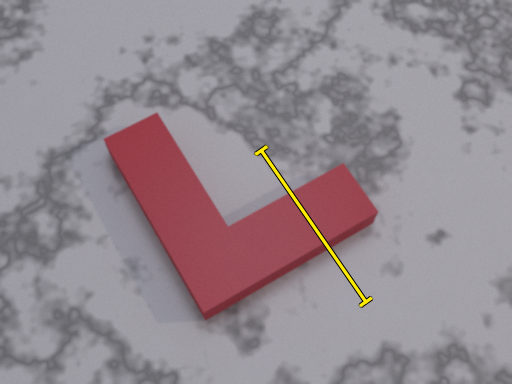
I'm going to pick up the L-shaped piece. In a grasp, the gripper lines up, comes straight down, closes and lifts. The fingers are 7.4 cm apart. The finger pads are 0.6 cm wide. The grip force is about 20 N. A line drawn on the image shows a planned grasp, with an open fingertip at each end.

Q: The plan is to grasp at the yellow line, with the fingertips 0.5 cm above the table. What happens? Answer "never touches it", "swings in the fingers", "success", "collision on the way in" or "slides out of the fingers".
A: success
